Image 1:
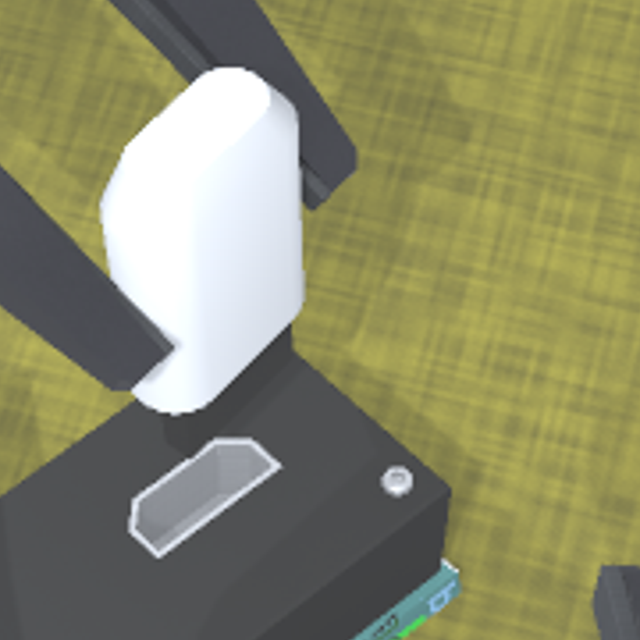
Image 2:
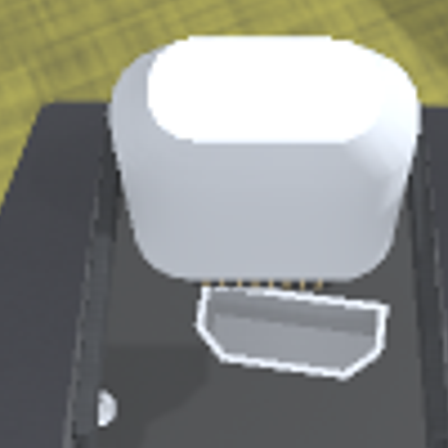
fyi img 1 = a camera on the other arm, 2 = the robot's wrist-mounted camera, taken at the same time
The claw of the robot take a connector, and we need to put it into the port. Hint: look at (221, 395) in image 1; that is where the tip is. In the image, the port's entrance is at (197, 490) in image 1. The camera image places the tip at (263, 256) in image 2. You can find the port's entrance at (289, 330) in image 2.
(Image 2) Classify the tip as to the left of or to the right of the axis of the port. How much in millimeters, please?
2 mm left

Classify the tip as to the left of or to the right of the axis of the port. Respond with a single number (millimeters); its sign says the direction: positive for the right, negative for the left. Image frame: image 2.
-2

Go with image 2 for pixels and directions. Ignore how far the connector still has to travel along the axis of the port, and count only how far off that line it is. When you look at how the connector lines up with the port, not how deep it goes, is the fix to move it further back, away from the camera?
No

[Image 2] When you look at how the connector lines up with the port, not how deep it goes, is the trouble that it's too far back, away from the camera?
Yes

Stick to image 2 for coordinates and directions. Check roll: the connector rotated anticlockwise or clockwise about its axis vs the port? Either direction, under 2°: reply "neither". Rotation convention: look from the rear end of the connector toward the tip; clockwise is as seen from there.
anticlockwise

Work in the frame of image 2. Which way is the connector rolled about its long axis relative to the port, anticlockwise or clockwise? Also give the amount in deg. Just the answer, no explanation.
8° anticlockwise
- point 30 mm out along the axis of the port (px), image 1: (191, 363)
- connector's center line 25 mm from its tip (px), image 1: (210, 278)
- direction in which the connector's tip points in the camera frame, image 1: [0.13, 0.47, 0.87]
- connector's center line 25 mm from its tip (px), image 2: (263, 187)
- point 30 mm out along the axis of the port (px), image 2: (284, 260)
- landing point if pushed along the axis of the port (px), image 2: (269, 309)
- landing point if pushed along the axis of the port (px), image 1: (223, 489)
